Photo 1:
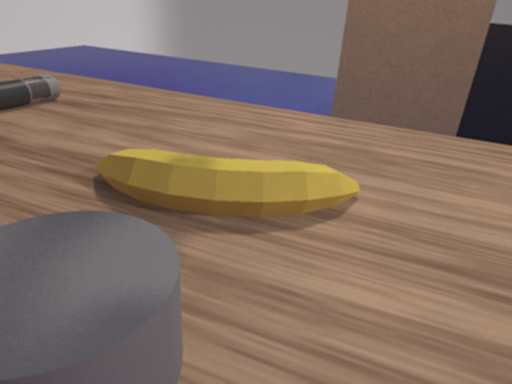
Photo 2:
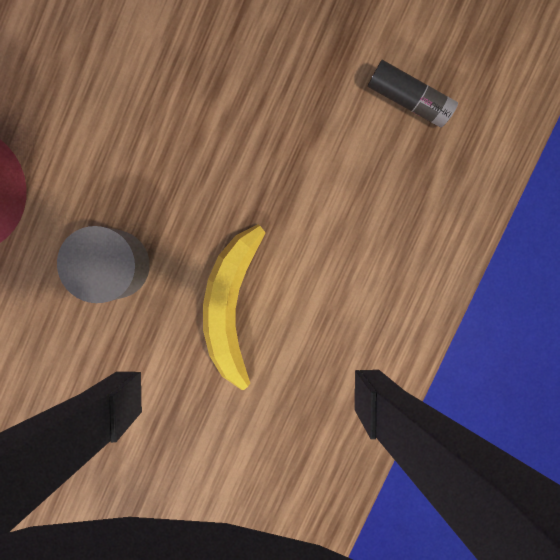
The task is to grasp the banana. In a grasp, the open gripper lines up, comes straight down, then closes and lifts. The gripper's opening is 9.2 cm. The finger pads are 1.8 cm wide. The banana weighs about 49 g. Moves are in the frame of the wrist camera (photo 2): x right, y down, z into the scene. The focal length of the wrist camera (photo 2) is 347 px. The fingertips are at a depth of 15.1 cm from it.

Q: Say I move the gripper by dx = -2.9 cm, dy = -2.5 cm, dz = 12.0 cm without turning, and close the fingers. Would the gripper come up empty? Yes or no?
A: Yes

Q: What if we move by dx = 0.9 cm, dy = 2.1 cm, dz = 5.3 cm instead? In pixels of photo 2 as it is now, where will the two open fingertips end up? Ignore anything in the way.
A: [193, 397] and [349, 396]

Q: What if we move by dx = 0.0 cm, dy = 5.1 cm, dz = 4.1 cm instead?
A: [171, 460] and [338, 458]

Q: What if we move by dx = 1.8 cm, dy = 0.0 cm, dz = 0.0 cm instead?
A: [183, 391] and [395, 390]
